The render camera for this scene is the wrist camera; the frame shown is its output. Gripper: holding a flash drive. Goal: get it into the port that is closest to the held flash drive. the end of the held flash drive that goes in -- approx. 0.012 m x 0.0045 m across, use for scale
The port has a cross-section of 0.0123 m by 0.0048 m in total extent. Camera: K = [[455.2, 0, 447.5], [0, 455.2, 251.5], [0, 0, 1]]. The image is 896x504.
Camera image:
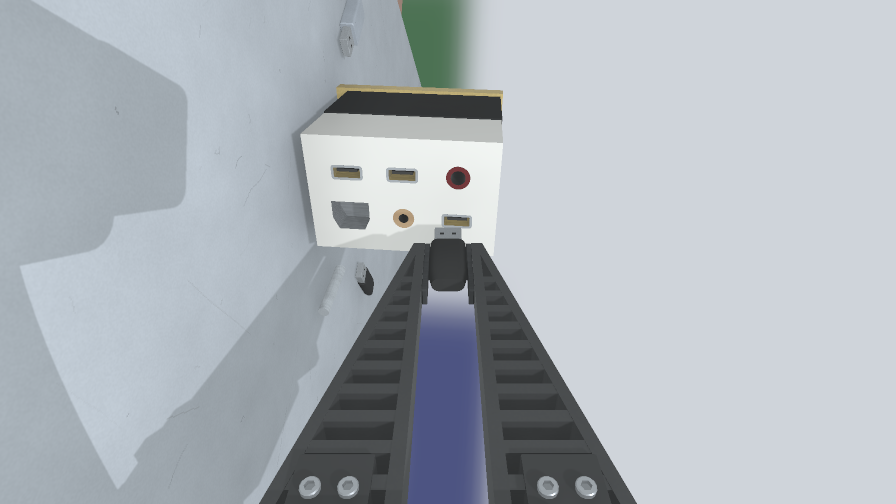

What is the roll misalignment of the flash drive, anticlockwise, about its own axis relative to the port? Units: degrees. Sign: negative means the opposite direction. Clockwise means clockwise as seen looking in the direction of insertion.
1
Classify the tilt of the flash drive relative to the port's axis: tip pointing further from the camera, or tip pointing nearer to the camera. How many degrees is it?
1° further
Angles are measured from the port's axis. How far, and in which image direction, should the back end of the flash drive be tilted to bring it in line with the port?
4° to the left
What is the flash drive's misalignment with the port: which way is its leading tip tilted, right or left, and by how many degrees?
Left, 4 degrees
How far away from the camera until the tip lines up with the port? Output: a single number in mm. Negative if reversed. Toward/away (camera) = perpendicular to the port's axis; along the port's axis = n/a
0.1
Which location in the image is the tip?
(447, 231)
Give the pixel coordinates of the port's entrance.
(456, 221)
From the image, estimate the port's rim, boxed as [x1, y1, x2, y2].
[443, 216, 469, 226]
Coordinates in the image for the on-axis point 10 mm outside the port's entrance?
(455, 231)
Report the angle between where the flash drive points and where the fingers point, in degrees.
0
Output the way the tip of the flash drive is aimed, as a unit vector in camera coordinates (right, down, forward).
[0.00, -0.52, 0.85]
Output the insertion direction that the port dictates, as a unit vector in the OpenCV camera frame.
[0.08, -0.53, 0.85]
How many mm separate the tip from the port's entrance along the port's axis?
11.1 mm
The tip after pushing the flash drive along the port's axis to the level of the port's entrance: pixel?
(449, 220)
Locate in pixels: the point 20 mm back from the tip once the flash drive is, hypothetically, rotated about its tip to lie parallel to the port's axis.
(444, 254)
